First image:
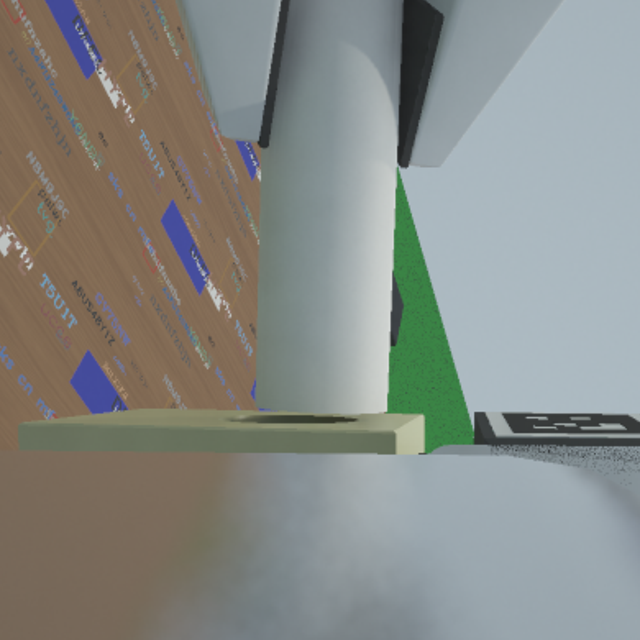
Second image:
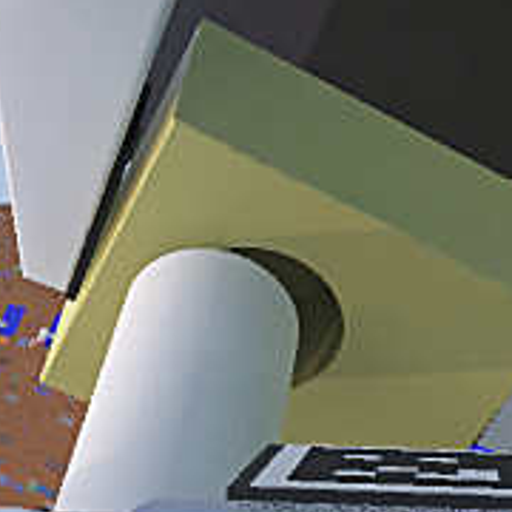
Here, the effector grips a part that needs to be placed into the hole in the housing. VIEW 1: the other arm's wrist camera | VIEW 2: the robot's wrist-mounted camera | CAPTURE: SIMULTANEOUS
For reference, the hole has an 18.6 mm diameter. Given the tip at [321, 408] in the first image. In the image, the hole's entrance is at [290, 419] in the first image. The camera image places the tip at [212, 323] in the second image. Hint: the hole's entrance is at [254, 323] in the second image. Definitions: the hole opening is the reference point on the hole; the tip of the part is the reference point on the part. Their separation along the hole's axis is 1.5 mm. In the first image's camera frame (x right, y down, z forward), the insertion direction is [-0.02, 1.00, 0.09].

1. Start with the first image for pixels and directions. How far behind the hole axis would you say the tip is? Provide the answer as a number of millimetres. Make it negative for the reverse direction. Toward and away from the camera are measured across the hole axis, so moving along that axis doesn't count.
0.3
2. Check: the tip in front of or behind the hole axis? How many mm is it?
behind, 0.3 mm
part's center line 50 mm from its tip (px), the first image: [333, 26]
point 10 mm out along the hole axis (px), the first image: [290, 344]
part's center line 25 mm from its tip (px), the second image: [172, 478]
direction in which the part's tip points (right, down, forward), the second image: [0.01, -0.65, 0.76]
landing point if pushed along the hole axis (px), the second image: [214, 315]
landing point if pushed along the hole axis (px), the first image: [321, 419]
